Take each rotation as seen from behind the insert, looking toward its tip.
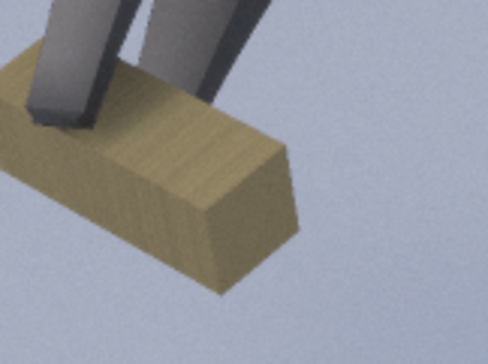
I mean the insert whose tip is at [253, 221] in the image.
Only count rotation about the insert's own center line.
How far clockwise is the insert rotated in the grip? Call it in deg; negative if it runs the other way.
-21

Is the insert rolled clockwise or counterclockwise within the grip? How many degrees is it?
Counterclockwise, 21°
